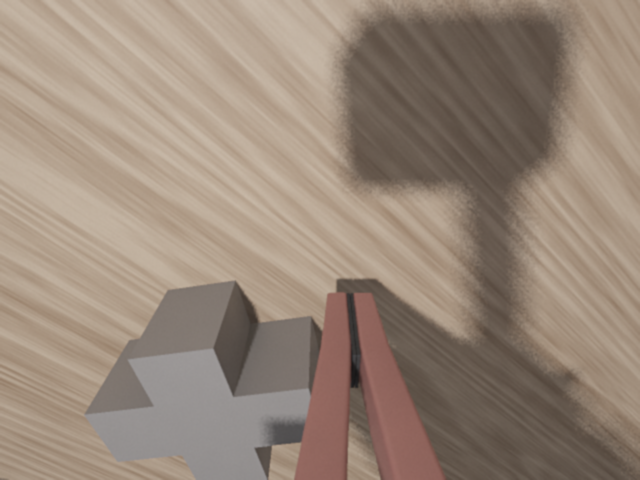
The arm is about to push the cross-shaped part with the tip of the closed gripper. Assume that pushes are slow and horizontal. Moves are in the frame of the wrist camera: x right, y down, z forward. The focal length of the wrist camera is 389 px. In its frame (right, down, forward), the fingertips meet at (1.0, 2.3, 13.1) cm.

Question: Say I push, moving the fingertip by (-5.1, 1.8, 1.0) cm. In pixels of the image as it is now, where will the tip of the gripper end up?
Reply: (205, 352)

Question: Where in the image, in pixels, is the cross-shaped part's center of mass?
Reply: (217, 386)

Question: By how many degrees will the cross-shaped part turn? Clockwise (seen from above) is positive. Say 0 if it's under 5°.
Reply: -18
